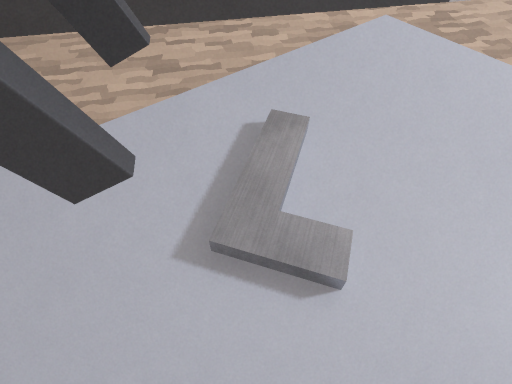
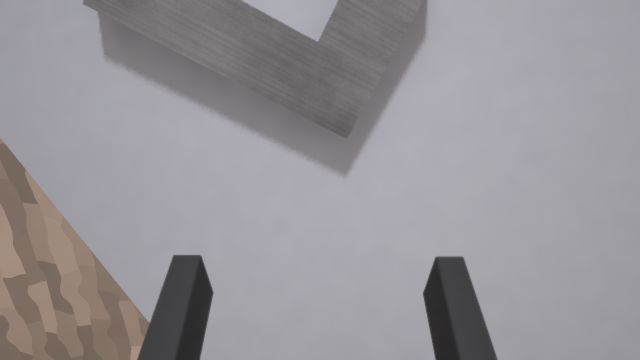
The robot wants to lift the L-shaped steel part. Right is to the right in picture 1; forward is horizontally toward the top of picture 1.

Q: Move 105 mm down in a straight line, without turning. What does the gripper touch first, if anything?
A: The table
